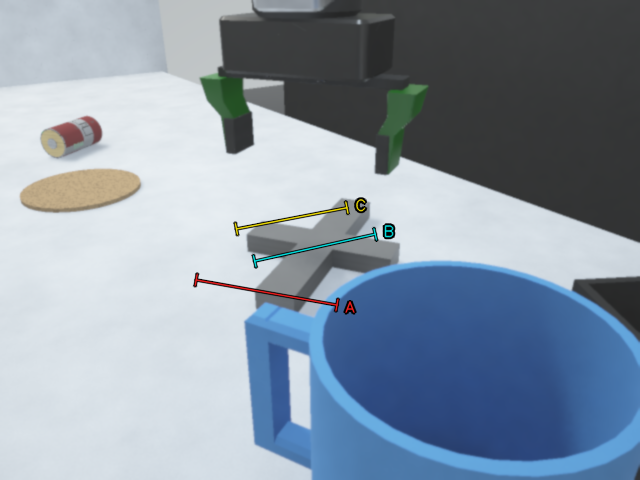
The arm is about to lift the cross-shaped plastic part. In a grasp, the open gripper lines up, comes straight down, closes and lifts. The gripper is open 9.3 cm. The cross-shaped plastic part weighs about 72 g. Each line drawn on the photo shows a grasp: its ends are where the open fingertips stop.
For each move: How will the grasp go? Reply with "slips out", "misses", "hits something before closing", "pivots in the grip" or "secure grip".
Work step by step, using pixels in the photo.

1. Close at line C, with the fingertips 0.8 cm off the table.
Open fingertips: (236, 228) and (346, 207)
Way in: a finger hits the cross-shaped plastic part at (355, 206).
Answer: hits something before closing
